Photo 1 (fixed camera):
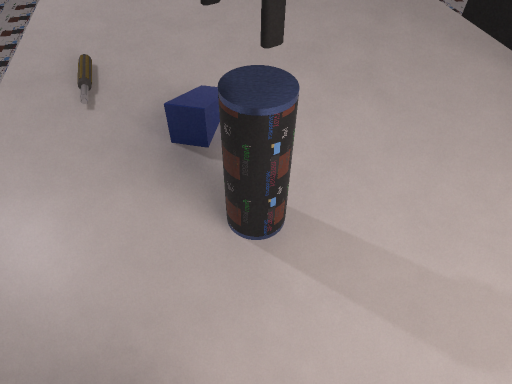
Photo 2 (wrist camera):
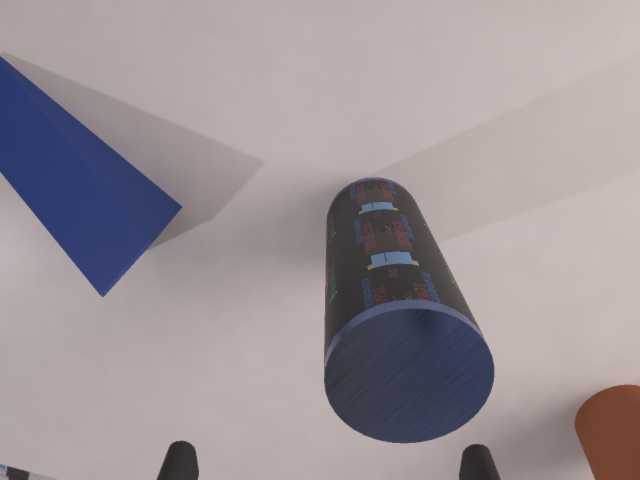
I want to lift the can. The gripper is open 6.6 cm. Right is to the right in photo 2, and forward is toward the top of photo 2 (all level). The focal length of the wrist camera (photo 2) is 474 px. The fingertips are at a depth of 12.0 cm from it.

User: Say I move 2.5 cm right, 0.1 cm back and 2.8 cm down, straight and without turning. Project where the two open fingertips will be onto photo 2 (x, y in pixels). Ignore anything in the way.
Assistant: (302, 386) and (518, 388)

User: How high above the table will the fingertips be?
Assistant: 13.7 cm

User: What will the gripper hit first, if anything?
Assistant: Nothing

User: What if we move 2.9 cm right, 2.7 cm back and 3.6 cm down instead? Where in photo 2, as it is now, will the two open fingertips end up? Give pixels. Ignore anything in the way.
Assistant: (315, 431) and (507, 433)

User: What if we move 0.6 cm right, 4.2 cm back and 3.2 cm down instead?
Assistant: (250, 470) and (438, 472)
